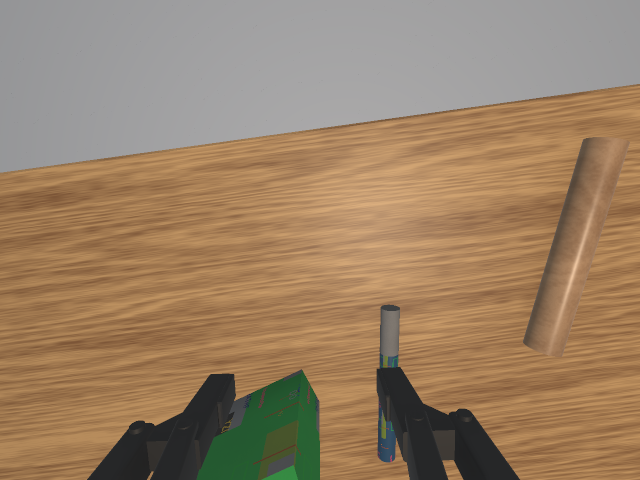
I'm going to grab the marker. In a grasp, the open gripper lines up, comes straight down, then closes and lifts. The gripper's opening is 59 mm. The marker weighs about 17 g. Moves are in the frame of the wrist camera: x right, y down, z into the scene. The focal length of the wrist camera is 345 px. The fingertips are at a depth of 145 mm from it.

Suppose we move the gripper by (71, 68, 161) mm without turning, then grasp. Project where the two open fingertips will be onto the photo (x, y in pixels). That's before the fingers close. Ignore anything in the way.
(360, 385) and (427, 383)

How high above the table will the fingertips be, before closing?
7 mm

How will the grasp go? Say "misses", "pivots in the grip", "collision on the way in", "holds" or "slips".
holds

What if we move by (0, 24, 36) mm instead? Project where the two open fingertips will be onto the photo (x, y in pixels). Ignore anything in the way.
(252, 401) and (365, 396)

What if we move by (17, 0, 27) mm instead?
(282, 363) and (400, 358)

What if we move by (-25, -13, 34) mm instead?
(202, 332) and (317, 328)
